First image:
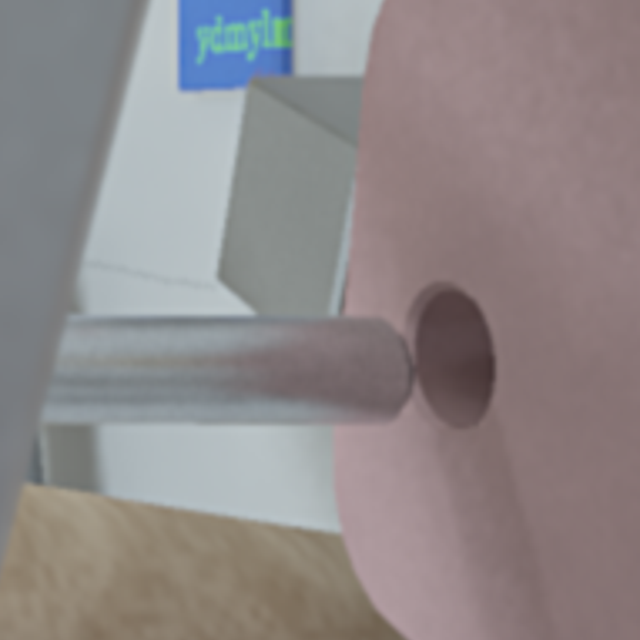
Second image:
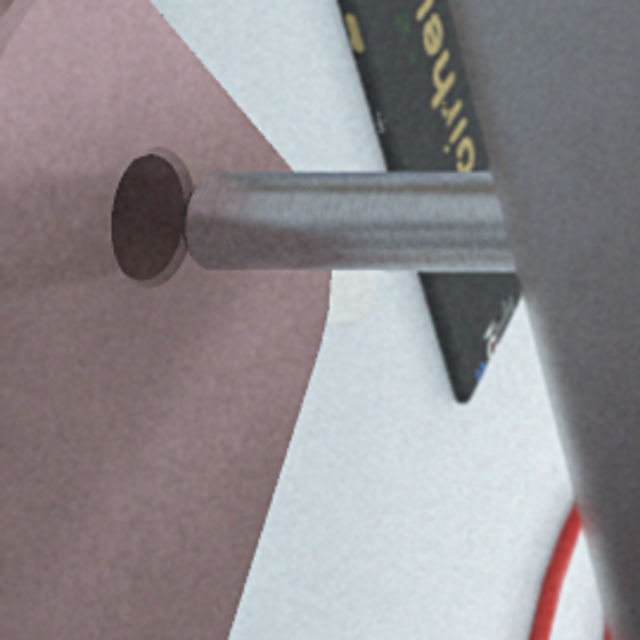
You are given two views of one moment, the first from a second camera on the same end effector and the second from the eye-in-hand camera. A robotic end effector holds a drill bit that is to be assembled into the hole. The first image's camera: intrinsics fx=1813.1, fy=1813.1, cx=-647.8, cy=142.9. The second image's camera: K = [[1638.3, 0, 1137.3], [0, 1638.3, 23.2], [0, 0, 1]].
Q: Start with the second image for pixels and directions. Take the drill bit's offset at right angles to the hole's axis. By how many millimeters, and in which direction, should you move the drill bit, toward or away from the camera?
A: 0.8 mm away from the camera
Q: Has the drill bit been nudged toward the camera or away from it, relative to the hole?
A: Toward it
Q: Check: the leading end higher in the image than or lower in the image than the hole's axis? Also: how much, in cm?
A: 0.02 cm lower
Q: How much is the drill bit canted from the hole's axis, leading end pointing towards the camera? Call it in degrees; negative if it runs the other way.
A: 0
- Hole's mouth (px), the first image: x=446, y=358
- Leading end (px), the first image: x=388, y=370
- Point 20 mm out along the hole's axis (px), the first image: x=115, y=359
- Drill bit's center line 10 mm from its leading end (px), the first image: x=221, y=369
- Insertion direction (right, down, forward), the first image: [1.00, 0.00, 0.00]
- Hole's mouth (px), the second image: x=155, y=217
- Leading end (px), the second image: x=204, y=220
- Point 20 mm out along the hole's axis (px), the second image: x=452, y=218
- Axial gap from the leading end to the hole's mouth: 0.38 cm
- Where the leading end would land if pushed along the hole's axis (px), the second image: x=148, y=220
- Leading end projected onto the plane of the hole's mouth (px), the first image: x=451, y=370
